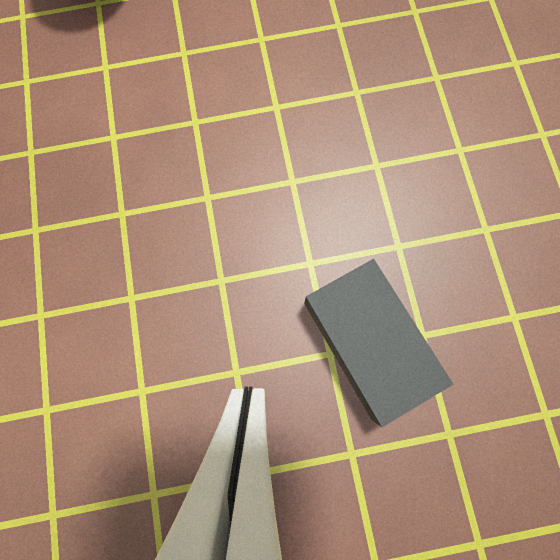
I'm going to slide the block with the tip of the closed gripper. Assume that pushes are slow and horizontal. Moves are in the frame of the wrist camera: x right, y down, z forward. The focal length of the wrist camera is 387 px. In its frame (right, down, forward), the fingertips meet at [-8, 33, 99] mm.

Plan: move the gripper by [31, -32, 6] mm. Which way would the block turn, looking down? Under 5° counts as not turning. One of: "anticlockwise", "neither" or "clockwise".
clockwise
